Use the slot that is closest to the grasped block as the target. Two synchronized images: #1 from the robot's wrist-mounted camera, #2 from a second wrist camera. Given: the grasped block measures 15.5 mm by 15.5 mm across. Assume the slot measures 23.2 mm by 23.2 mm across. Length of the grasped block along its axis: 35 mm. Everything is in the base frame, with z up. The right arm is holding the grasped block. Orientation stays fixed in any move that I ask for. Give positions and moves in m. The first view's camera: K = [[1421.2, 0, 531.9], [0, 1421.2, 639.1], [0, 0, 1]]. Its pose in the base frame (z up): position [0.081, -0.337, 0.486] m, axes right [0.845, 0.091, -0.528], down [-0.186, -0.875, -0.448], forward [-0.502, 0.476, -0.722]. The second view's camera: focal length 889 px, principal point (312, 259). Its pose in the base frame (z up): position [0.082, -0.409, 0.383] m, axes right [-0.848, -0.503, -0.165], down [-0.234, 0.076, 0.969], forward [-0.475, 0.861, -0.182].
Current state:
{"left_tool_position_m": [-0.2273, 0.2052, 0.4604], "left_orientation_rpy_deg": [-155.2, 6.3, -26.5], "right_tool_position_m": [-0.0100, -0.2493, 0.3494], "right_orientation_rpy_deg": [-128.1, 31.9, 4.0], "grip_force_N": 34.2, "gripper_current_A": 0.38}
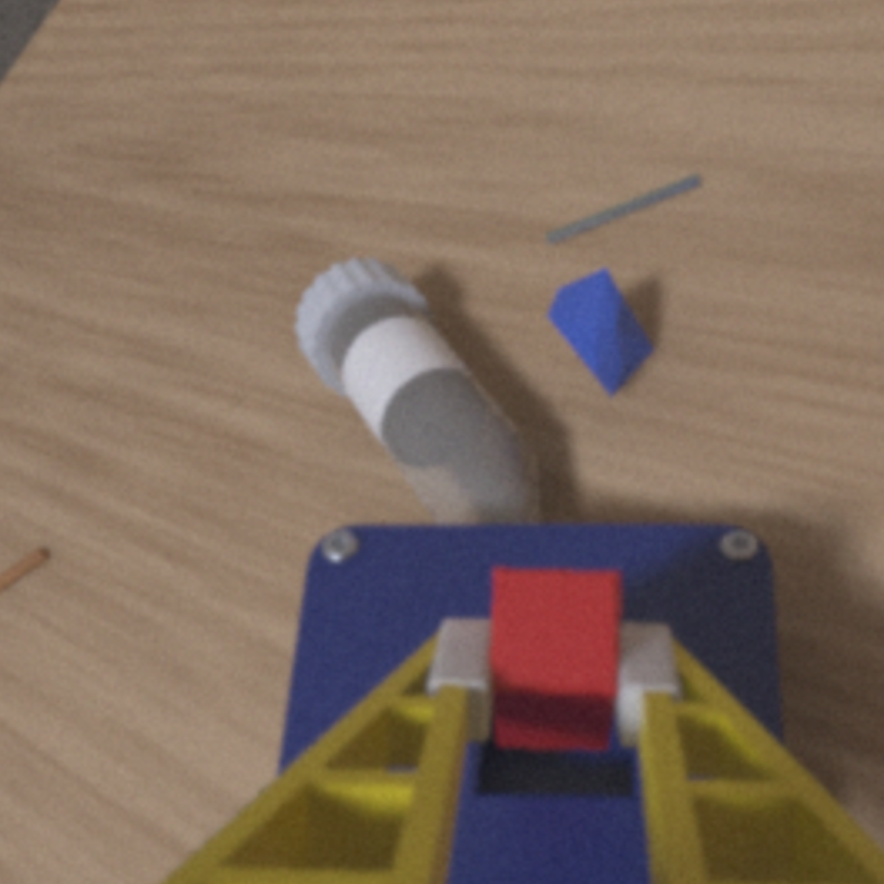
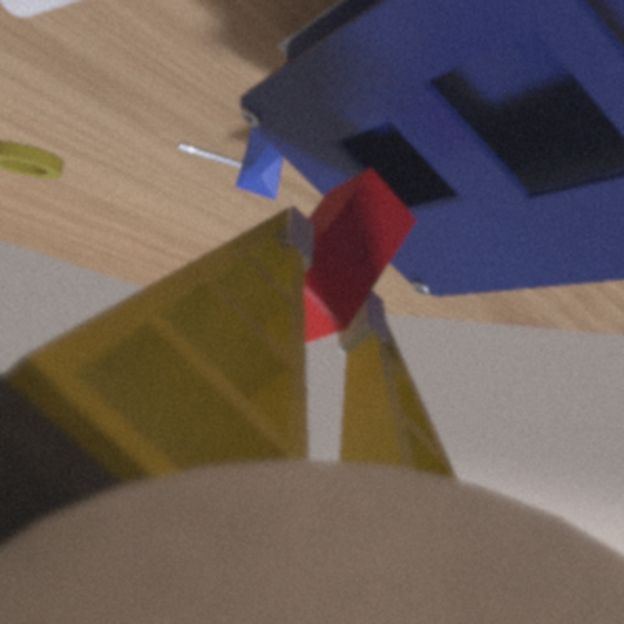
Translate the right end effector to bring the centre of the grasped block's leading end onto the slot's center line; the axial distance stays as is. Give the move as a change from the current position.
[-0.0001, 0.0015, 0.0000]
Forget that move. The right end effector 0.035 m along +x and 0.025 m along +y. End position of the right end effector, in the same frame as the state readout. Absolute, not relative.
[0.0250, -0.2243, 0.3494]
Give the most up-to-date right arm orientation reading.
[-128.1, 31.9, 4.0]
